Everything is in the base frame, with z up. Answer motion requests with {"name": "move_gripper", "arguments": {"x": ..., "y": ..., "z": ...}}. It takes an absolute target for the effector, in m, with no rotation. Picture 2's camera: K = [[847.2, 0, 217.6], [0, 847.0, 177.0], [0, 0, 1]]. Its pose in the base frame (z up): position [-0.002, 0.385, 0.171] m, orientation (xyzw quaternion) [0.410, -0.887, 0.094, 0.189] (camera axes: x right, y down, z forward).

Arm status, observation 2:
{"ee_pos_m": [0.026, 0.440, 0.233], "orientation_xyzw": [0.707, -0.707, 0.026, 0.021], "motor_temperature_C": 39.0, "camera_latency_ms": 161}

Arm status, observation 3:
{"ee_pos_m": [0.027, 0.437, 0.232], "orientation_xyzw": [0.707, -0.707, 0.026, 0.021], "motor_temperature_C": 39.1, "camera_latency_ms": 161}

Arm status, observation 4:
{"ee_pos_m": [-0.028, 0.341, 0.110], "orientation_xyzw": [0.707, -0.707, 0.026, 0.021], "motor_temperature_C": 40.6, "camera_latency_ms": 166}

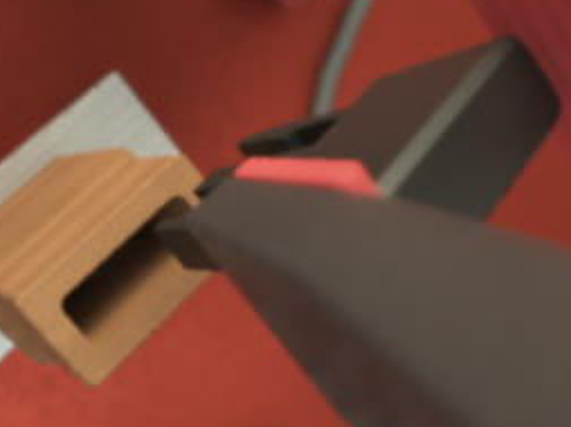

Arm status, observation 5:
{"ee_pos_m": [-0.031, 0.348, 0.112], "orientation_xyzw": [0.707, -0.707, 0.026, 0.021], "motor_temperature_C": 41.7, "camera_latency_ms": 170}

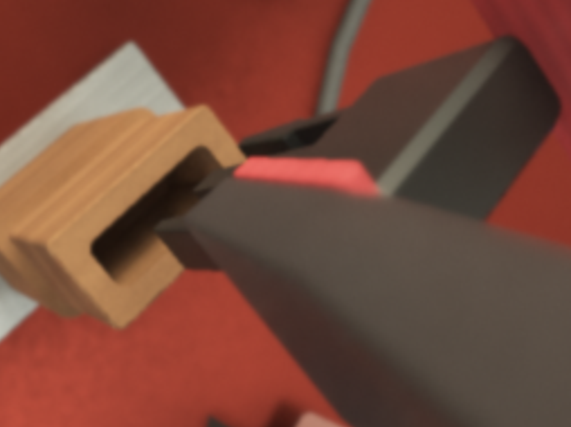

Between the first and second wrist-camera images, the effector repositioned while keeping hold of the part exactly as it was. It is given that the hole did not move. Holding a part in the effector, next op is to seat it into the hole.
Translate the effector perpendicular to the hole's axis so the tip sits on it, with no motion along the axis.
{"name": "move_gripper", "arguments": {"x": -0.030, "y": 0.352, "z": 0.112}}

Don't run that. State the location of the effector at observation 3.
[0.027, 0.437, 0.232]
